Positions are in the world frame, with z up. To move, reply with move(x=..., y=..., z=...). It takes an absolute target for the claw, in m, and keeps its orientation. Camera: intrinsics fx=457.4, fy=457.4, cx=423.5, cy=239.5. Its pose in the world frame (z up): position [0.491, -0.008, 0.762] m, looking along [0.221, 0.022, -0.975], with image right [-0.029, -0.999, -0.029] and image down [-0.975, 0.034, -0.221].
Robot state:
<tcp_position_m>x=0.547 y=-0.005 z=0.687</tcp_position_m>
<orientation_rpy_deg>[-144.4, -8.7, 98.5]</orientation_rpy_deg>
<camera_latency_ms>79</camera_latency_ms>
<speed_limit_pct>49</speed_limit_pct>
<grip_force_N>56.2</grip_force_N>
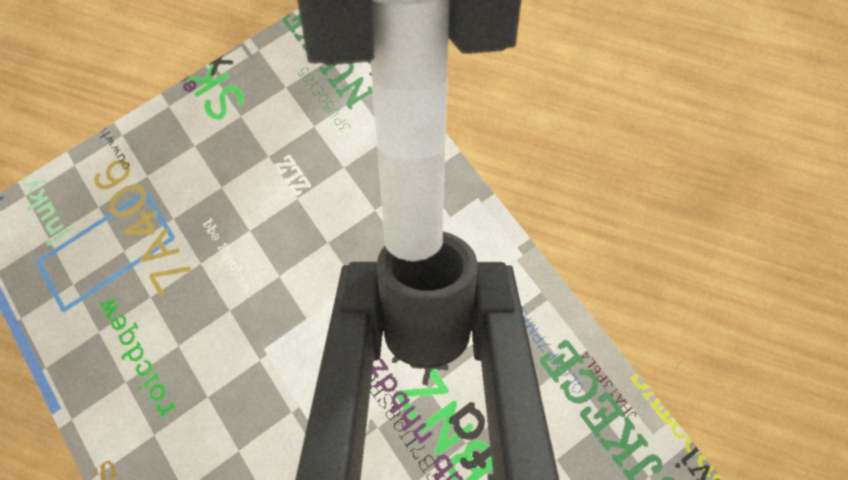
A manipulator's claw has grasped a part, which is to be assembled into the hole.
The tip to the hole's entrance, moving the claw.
move(x=0.542, y=-0.008, z=0.688)
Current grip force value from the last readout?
56.2 N
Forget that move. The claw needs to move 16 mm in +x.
move(x=0.563, y=-0.005, z=0.687)
